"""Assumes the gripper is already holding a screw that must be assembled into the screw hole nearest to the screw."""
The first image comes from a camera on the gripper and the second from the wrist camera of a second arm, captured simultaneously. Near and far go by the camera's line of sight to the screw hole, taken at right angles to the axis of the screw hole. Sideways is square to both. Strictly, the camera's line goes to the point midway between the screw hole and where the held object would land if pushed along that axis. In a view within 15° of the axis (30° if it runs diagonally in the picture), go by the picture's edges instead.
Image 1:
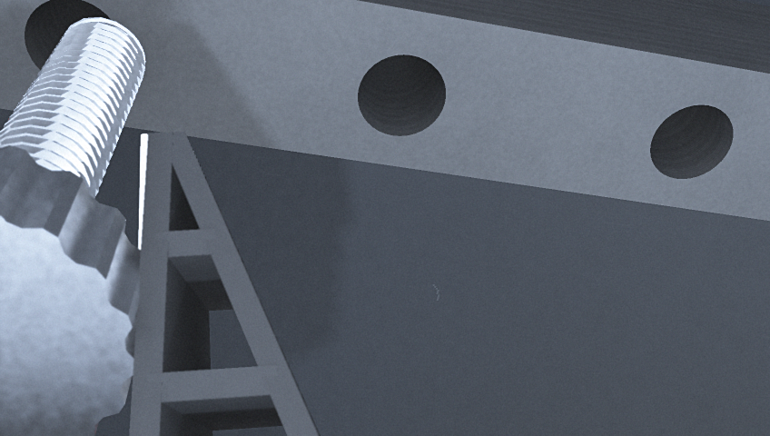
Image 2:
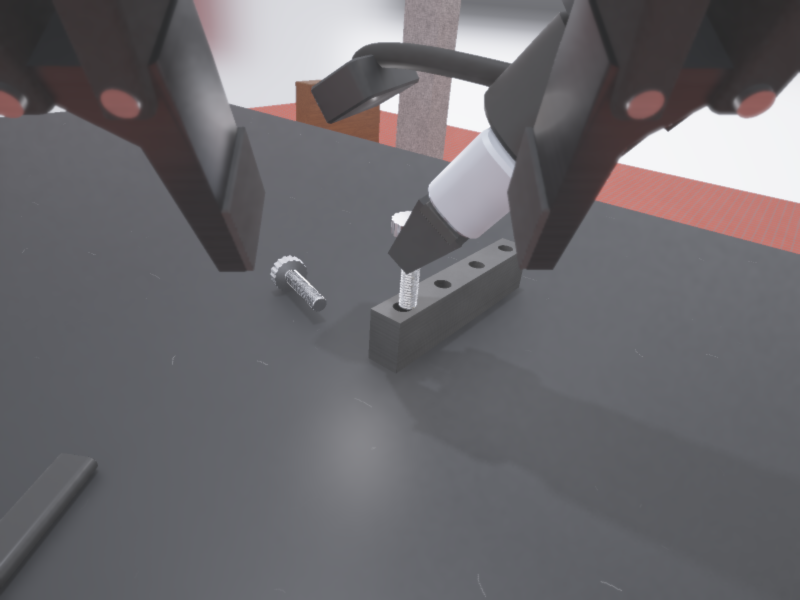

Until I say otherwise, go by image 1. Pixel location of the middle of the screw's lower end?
(103, 56)
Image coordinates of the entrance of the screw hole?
(73, 44)
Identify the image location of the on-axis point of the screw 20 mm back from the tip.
(70, 121)
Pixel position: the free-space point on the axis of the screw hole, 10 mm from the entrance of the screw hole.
(56, 73)
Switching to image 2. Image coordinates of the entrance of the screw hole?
(402, 306)
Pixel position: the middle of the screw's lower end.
(407, 305)
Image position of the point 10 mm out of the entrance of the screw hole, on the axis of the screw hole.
(403, 293)
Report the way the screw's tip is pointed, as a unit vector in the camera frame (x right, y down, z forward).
[-0.07, 0.86, 0.50]
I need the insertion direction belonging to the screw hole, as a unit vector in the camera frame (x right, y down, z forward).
[-0.07, 0.86, 0.50]
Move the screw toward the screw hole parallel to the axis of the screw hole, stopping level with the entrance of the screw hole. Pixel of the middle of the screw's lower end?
(407, 305)
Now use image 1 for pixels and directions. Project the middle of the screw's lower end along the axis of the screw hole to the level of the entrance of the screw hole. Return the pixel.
(104, 56)
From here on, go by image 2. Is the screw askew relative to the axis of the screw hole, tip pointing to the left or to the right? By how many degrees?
0°
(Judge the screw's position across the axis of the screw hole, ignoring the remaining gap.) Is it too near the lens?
No
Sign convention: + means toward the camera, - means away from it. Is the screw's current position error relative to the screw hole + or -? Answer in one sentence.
The error is -.
